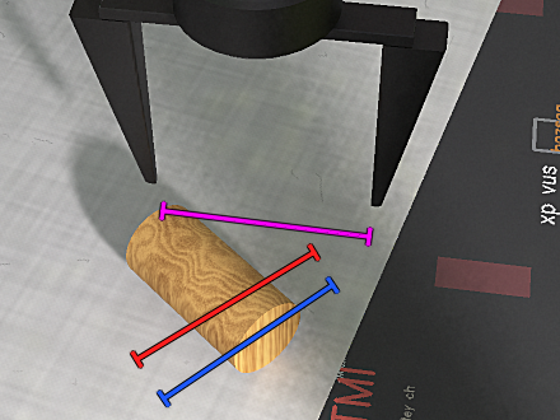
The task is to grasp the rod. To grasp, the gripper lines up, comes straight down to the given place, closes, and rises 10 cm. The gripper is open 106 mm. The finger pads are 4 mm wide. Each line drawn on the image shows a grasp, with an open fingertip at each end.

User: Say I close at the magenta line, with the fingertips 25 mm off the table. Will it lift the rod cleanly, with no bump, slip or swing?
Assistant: No.
